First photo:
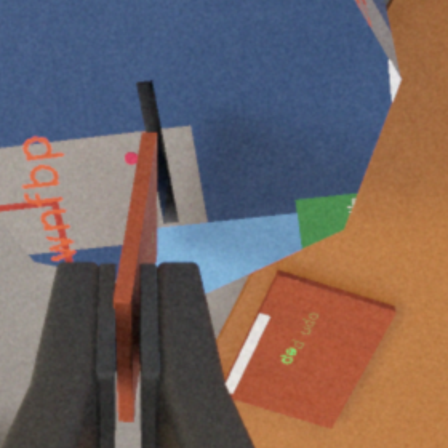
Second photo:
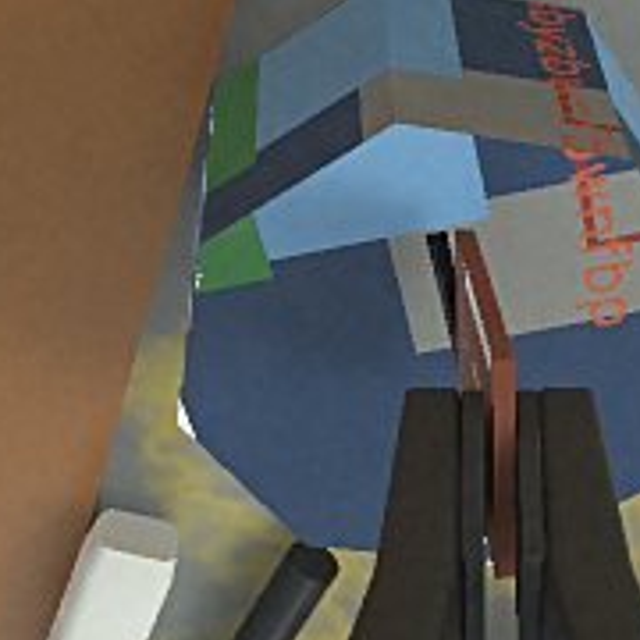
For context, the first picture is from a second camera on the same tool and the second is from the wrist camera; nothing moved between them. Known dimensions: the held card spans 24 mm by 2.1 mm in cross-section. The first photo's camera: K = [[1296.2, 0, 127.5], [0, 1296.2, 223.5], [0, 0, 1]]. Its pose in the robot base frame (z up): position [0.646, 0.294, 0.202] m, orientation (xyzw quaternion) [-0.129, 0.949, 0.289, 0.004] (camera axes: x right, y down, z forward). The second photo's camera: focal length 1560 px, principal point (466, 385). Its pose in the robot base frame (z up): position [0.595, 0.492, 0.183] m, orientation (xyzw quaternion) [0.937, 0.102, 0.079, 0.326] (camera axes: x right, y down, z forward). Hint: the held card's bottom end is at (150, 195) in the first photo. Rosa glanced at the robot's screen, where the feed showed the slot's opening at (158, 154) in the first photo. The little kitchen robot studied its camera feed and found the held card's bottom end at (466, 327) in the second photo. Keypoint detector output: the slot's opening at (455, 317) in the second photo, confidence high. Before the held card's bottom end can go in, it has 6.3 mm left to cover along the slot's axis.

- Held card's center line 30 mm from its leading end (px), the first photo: (125, 353)
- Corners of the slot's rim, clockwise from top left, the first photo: (135, 82), (152, 80), (179, 222), (163, 223)
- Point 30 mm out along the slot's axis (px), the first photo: (143, 271)
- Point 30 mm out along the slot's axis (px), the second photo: (478, 492)
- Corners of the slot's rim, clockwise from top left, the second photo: (425, 234), (446, 230), (483, 394), (463, 398)
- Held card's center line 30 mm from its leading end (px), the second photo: (502, 464)
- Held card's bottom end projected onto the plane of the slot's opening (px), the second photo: (461, 295)
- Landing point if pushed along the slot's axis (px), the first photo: (152, 172)

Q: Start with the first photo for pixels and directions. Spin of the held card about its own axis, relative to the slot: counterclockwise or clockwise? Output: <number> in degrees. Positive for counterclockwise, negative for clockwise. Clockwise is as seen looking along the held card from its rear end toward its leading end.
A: -10

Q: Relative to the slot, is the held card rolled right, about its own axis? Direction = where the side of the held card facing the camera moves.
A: Yes

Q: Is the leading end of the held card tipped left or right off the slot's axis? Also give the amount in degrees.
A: Right, 1 degree

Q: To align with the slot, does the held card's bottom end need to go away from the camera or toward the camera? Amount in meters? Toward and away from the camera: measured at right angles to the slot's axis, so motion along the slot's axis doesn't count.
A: Toward, 0.003 m

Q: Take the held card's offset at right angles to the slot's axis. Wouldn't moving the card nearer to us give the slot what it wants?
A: Yes

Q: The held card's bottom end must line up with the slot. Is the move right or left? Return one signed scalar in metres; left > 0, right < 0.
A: 0.000

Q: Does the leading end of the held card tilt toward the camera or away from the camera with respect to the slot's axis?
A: Toward

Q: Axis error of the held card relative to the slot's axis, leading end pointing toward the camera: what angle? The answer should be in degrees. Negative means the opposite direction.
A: 11

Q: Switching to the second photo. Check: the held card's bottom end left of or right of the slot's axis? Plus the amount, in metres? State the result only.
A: Right, 0.001 m

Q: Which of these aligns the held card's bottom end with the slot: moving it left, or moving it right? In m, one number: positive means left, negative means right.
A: 0.001
